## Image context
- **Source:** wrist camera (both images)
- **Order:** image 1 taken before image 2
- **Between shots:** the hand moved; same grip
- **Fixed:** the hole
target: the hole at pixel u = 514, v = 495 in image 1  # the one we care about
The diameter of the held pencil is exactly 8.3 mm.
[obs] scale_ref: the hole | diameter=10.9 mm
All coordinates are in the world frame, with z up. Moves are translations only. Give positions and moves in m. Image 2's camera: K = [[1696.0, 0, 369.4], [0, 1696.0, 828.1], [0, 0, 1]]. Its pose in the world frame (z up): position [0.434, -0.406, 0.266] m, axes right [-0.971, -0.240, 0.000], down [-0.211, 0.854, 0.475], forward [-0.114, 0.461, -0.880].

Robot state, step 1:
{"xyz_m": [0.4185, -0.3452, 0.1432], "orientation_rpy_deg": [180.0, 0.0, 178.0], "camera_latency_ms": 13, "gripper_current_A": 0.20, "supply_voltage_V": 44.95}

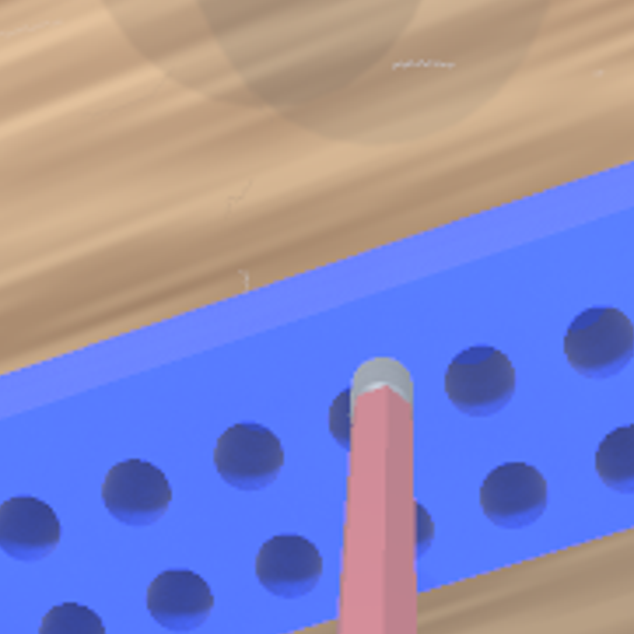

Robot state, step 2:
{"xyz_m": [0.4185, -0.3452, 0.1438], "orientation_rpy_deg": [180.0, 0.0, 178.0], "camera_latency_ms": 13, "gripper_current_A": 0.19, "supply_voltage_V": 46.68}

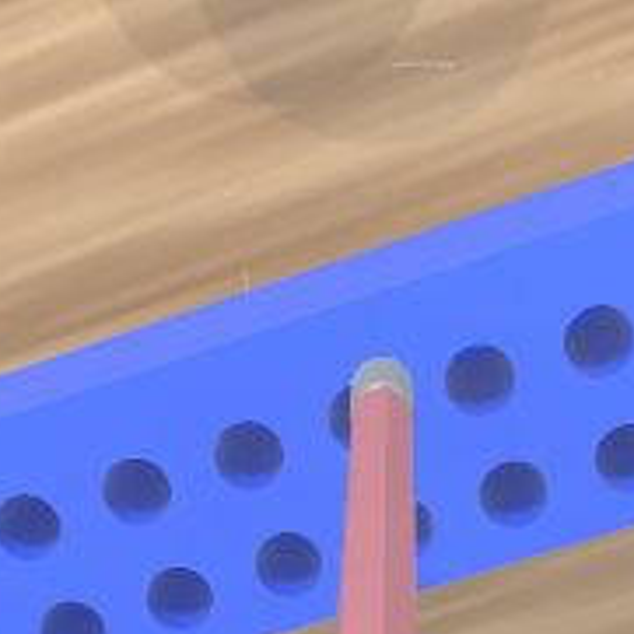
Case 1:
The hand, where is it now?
[0.4185, -0.3452, 0.1438]
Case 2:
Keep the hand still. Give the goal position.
[0.4185, -0.3452, 0.1438]
